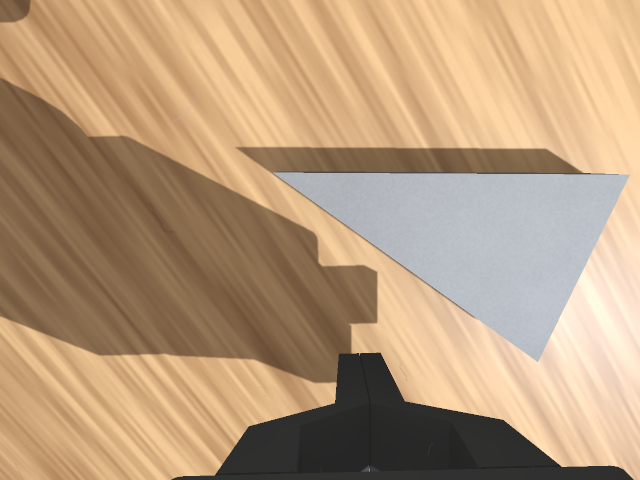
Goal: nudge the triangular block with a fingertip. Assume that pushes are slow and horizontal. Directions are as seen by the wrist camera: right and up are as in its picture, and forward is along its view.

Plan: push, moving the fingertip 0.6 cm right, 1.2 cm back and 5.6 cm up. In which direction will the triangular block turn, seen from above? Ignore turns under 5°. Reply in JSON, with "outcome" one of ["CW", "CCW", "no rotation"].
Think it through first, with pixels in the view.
The push goes from (359, 383) to (387, 184).
In the view, it goes mostly up.
The center of mass is at (469, 235).
The push's line passes left of the center of mass.
Pushing up, left of the center of mass, turns it clockwise.
Answer: {"outcome": "CW"}
